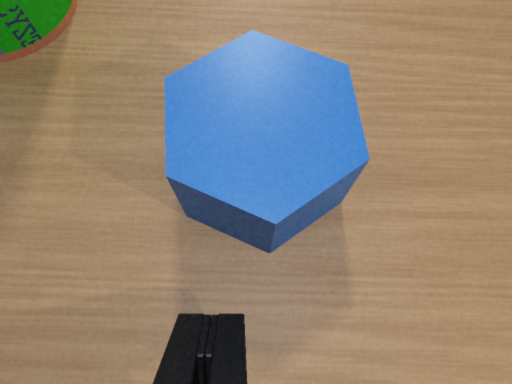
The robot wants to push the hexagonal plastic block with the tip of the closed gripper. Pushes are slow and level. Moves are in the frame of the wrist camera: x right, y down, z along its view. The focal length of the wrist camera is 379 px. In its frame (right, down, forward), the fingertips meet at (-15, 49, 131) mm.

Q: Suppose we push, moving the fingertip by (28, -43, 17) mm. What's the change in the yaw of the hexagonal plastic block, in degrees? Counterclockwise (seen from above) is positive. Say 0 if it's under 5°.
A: 22
